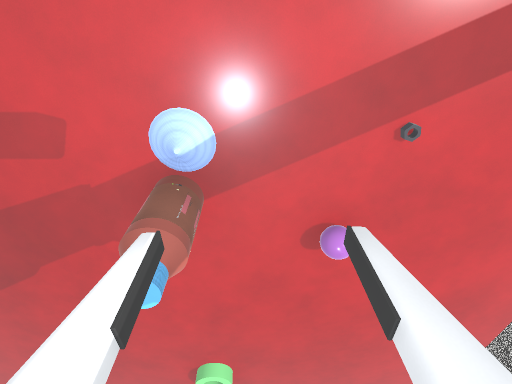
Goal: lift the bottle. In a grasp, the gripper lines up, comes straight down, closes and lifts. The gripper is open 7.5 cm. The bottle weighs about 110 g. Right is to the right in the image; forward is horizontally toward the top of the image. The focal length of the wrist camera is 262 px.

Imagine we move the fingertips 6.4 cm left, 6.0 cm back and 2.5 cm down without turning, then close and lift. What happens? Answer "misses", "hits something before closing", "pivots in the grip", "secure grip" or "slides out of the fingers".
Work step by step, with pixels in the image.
Open fingertips: (85, 290) and (209, 286)
Their height above the table: 10.0 cm
Way in: clear.
The fingers overlap it by 0.6 cm from their tips.
Width at the pads: 2.7 cm
Once gripped, the pads press on it head-on.
Weight: about 110 g
Center of mass: (165, 228), 0.3 cm horizontally from the middle of where it's gripped
The pads can hold that.
Answer: secure grip

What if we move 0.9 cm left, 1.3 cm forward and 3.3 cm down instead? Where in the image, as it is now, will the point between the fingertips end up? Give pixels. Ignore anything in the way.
(235, 172)

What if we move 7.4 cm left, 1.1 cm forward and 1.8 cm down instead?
(87, 194)

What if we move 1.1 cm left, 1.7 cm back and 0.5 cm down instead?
(229, 259)

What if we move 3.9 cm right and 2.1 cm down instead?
(334, 206)

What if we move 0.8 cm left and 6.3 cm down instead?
(240, 170)

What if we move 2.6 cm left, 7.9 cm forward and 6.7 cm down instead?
(196, 18)

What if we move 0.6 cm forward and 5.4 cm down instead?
(252, 167)

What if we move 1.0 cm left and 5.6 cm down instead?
(235, 175)
